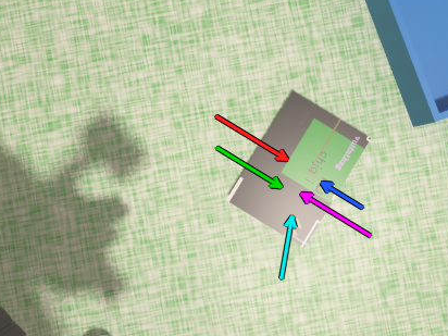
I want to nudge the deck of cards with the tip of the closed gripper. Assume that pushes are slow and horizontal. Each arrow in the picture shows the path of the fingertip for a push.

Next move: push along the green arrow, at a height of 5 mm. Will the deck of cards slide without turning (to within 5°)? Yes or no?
No
